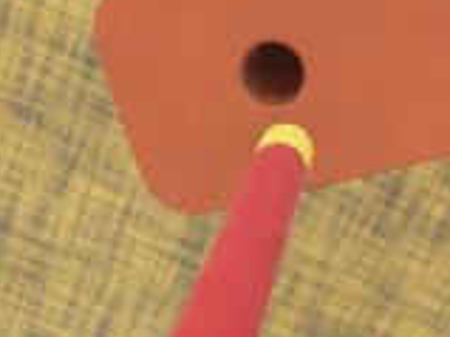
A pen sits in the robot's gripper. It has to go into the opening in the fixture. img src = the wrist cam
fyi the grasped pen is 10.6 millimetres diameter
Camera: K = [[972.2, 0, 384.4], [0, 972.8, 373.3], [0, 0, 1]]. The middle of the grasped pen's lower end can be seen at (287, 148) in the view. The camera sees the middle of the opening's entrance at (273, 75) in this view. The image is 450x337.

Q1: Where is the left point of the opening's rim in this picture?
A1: (241, 75)
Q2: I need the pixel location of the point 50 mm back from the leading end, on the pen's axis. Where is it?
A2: (252, 239)
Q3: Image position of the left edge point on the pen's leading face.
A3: (266, 148)
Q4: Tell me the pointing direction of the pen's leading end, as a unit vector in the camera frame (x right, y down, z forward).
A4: [0.02, -0.49, 0.87]
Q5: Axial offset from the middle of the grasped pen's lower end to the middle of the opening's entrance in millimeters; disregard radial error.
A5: Can't tell exactly from nearly end-on: roughly 0 to 16 mm. A look from the side would help.
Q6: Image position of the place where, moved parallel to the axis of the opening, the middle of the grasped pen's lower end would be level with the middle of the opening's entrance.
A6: (290, 138)
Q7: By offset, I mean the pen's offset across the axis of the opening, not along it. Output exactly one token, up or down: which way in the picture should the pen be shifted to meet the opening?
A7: up
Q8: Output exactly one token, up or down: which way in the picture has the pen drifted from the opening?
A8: down
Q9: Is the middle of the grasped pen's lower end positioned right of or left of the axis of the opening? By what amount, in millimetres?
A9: Right, 3.2 mm
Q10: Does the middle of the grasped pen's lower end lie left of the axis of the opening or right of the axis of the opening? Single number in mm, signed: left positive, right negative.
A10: -3.2
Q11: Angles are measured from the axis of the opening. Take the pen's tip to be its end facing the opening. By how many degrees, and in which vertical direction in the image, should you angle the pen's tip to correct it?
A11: 3.9° down
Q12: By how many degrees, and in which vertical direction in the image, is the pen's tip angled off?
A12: 3.9° up
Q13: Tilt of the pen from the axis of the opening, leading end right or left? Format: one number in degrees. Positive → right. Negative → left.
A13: 1.5
